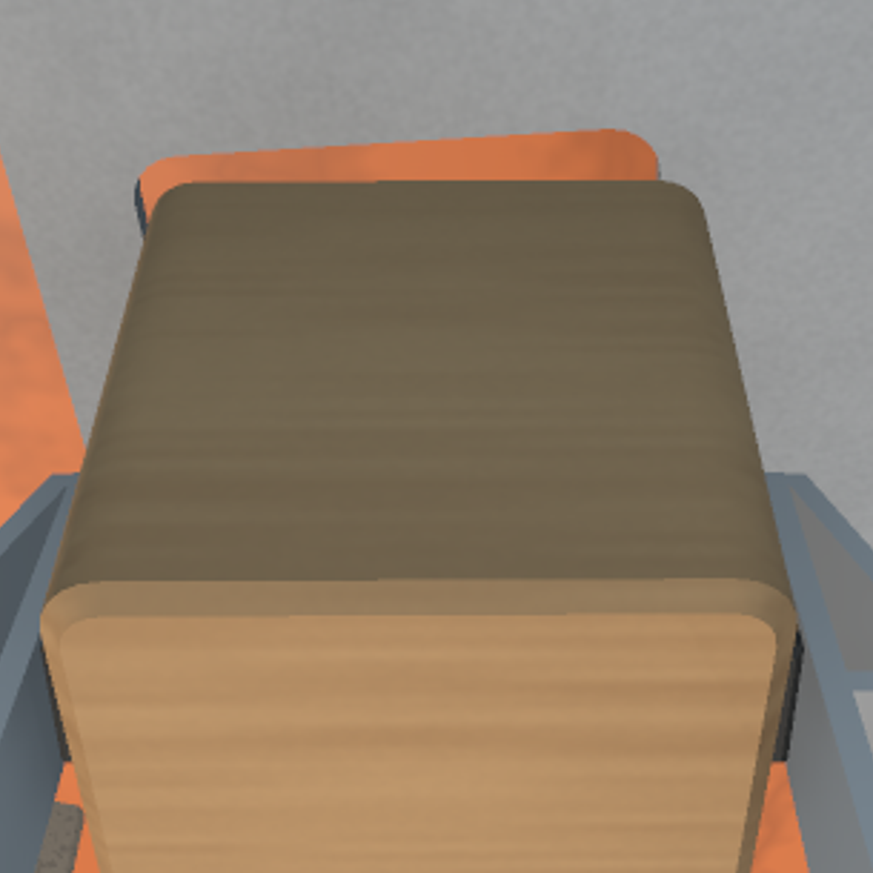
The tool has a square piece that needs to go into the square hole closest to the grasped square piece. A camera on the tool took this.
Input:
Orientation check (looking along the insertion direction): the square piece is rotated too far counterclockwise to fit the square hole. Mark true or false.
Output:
False
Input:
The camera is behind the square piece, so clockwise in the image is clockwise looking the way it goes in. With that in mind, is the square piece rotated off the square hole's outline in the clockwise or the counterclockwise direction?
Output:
It's rotated off in the clockwise direction.
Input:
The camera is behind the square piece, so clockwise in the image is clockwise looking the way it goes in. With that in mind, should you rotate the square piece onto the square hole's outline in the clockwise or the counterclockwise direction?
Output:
Rotate it in the counterclockwise direction.
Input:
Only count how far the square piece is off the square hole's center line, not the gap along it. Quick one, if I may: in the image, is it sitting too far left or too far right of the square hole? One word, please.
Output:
right
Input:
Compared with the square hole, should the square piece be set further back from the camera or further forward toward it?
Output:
Further back
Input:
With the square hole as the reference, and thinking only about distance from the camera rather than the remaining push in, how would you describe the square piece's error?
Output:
Closer to the camera than the target
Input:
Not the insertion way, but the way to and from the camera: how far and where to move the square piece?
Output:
1.7 mm farther from the camera
